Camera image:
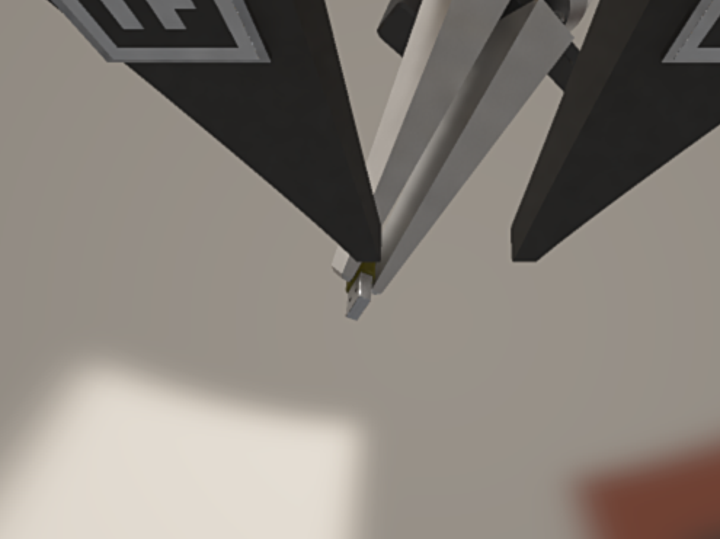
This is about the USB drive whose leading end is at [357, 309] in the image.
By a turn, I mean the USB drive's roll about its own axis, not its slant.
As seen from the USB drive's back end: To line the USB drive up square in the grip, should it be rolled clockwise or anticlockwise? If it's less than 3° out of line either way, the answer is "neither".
Anticlockwise
